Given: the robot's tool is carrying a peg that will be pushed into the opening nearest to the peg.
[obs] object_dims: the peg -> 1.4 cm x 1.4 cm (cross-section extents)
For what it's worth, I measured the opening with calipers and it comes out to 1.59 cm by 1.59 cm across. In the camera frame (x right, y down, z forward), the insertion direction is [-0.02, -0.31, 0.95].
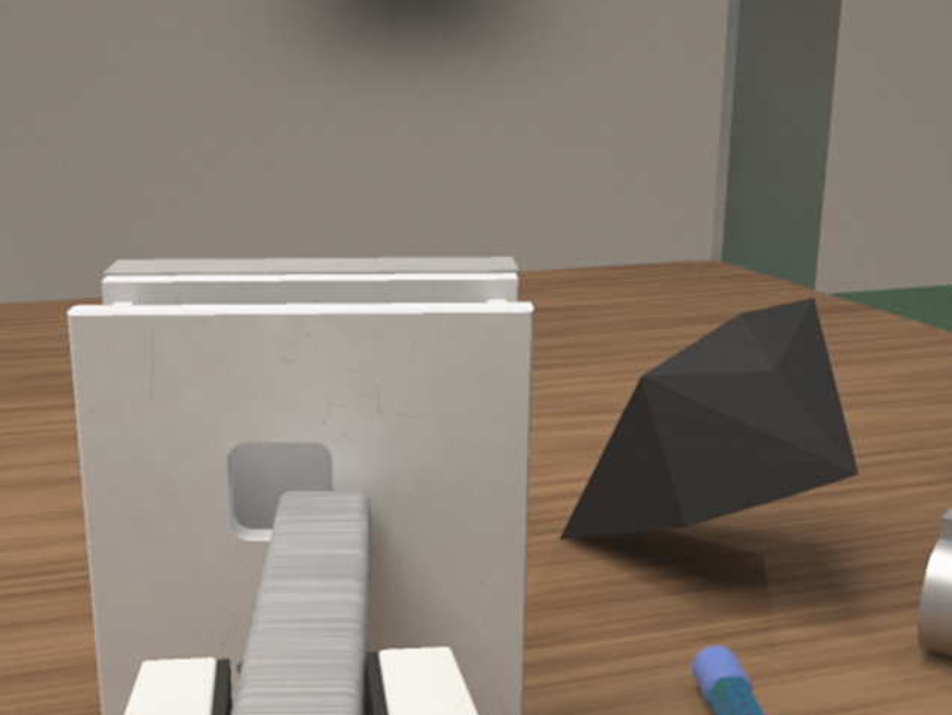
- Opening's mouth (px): (281, 491)
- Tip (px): (325, 533)
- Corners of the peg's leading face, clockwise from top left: (278, 491), (370, 490), (371, 575), (281, 576)
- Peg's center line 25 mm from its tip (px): (317, 602)
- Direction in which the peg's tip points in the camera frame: [-0.02, -0.31, 0.95]
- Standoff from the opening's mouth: 1 mm
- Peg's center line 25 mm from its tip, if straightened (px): (317, 602)
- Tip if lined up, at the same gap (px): (280, 494)
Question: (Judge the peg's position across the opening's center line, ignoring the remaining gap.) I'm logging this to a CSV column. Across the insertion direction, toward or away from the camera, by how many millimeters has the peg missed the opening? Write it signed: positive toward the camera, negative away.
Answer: -5
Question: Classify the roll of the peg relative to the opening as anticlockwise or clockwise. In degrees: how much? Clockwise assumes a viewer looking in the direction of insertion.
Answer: 0°
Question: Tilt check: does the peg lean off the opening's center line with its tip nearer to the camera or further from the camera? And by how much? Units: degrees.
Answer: 0°
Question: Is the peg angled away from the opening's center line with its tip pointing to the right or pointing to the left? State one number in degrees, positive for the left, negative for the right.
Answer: 0
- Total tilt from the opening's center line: 0°
